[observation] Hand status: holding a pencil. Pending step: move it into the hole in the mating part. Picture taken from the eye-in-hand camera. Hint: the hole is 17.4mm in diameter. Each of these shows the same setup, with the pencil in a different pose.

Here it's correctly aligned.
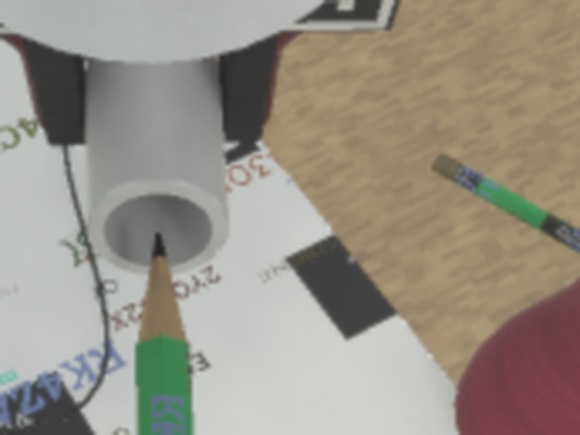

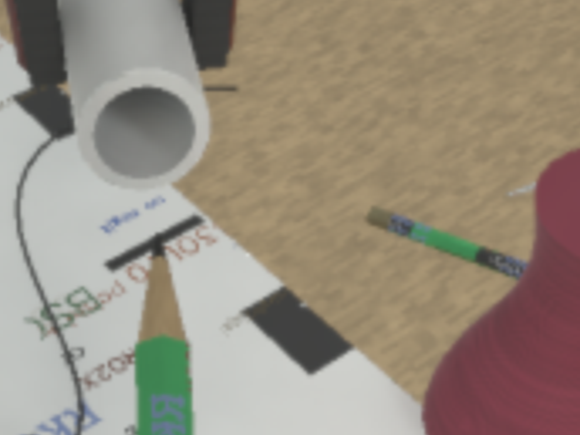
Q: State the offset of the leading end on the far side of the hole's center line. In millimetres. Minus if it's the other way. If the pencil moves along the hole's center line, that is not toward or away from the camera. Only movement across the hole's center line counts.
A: +1.5
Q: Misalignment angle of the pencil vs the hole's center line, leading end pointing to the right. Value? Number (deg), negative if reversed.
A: +8
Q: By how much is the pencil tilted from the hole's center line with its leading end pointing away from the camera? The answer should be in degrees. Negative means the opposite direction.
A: -8
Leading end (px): (158, 234)
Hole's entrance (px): (144, 134)
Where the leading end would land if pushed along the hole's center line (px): (140, 143)

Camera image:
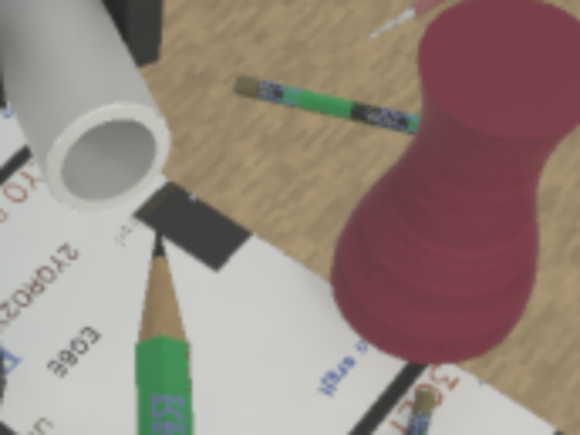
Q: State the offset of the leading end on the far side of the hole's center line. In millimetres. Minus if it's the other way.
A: -4.3
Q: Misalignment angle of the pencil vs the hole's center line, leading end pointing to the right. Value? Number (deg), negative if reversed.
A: +20
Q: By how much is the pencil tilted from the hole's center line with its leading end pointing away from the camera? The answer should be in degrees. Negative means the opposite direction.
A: +6
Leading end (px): (158, 234)
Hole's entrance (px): (109, 162)
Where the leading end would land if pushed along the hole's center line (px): (111, 140)

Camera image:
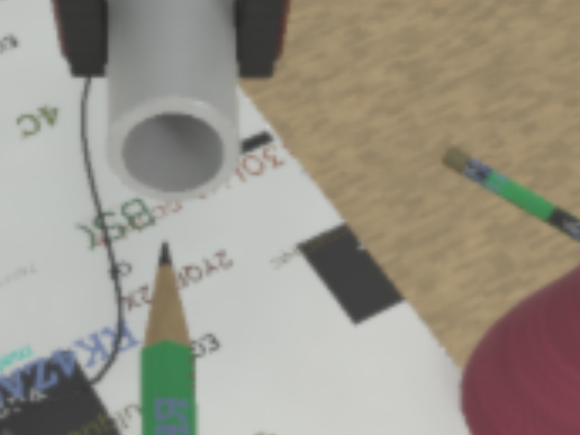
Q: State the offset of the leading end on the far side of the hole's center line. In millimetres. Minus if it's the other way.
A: +0.4
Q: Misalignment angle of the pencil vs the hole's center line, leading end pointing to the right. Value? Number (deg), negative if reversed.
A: -1
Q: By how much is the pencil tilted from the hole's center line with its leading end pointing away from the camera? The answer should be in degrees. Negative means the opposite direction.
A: +1
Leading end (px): (164, 243)
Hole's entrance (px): (173, 155)
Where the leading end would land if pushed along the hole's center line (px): (163, 156)

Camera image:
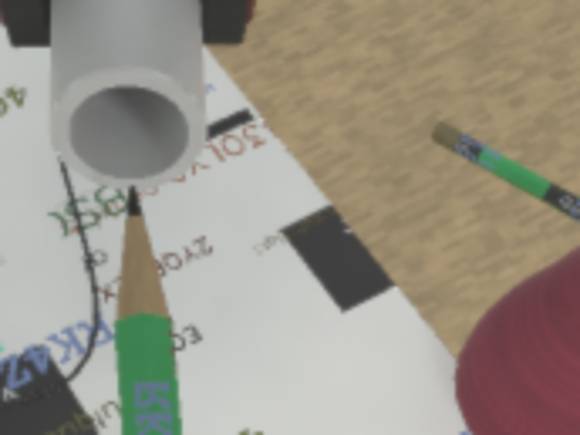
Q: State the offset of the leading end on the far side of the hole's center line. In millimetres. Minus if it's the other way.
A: +2.1
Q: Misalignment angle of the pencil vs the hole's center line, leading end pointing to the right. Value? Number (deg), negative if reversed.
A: -3
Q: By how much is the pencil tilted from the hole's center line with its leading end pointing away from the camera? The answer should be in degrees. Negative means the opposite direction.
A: -9
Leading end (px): (132, 187)
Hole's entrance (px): (129, 135)
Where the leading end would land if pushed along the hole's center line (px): (131, 146)

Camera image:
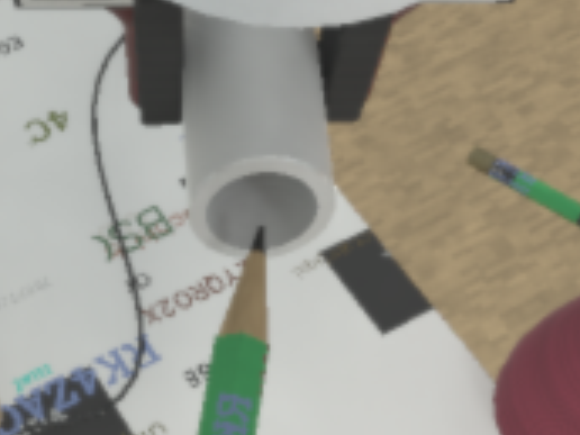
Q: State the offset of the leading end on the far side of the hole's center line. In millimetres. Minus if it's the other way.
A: +1.2
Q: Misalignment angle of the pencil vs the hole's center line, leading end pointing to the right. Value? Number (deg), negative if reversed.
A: +12
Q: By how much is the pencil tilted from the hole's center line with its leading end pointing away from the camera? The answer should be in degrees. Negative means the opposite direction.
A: -1
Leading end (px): (261, 227)
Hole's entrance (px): (261, 213)
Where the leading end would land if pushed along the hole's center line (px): (261, 218)

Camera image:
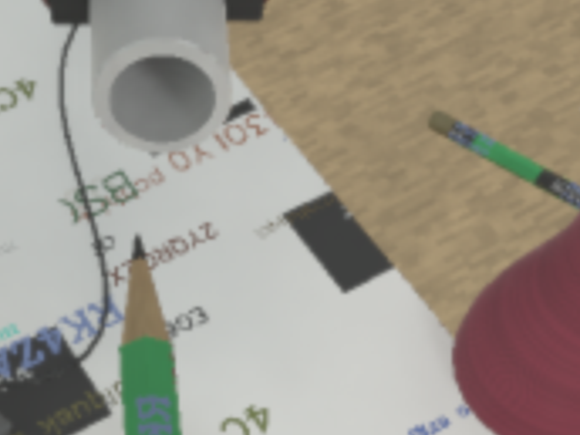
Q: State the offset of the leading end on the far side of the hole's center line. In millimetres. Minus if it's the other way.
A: +5.2
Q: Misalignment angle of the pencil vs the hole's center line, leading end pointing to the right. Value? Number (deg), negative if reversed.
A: -2
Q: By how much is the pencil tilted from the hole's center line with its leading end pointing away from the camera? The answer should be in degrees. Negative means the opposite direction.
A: 0
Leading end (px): (137, 236)
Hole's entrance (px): (162, 101)
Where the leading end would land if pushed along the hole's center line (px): (133, 127)
